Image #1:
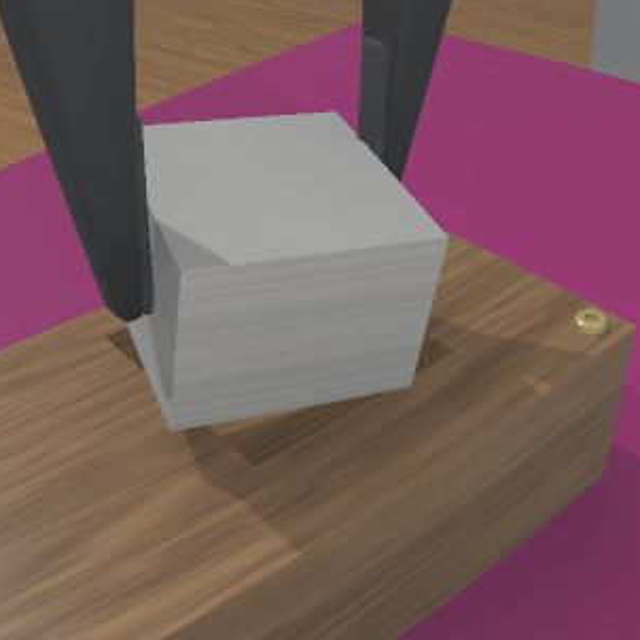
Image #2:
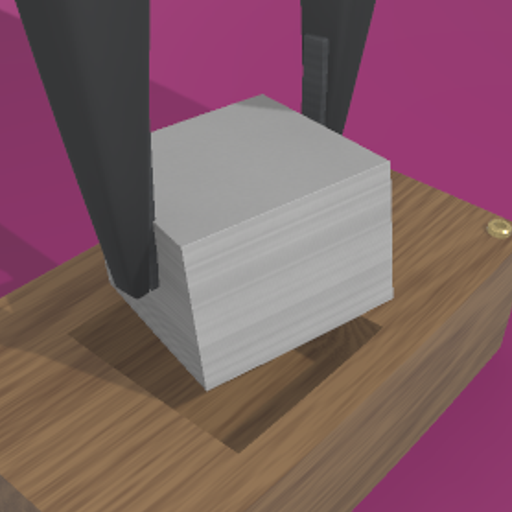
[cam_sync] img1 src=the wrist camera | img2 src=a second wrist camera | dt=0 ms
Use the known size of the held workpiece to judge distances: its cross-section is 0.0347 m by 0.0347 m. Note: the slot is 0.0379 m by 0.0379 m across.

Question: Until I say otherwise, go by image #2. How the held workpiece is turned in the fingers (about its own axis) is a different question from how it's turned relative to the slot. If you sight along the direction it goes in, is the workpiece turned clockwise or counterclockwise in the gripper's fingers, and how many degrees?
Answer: Clockwise, 18 degrees
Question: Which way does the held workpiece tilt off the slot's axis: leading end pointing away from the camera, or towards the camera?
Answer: Towards
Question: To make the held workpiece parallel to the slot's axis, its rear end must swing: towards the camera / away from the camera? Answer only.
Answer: Towards
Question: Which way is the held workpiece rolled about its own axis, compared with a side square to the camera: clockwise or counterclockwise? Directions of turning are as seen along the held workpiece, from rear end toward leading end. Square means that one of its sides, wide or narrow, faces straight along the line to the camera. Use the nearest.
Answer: Counterclockwise
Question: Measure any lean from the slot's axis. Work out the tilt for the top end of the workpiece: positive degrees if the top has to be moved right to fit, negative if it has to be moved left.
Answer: +8°
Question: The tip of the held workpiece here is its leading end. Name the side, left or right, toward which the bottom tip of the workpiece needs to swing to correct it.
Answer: left
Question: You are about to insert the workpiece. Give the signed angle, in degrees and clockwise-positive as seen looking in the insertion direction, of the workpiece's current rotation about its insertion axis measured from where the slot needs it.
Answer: +18°
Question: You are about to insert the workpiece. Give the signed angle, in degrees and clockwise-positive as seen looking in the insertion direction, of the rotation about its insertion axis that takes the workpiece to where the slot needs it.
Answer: -18°
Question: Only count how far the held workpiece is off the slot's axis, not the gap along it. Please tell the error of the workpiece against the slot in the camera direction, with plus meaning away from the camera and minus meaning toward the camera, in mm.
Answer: +4.1 mm
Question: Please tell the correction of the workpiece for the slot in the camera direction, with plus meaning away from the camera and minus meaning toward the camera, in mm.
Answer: -4.1 mm
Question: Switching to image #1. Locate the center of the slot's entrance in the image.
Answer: (276, 345)
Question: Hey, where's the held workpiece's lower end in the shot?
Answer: (251, 329)
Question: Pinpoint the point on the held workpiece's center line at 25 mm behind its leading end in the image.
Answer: (270, 179)
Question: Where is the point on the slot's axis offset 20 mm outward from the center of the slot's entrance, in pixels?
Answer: (273, 229)
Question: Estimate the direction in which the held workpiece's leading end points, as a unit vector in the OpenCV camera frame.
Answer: [-0.11, 0.84, 0.53]
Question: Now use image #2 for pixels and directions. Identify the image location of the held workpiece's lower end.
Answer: (245, 291)
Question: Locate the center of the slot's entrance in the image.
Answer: (226, 332)
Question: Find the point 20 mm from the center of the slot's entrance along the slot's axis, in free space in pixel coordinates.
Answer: (230, 233)
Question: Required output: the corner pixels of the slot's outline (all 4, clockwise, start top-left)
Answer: (66, 333), (218, 239), (383, 327), (238, 453)
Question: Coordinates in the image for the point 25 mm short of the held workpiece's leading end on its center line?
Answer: (228, 158)
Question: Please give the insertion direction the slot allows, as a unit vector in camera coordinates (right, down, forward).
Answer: [-0.03, 0.85, 0.53]
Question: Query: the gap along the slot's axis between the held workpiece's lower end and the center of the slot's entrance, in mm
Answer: 5.5 mm
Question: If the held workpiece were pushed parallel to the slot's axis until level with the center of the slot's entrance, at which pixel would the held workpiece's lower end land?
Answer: (244, 317)
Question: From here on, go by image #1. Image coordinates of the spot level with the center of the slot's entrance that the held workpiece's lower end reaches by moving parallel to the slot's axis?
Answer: (252, 359)
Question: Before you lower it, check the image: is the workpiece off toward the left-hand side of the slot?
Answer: Yes
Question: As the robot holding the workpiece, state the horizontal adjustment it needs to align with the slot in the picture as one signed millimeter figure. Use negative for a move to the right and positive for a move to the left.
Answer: -3.7 mm
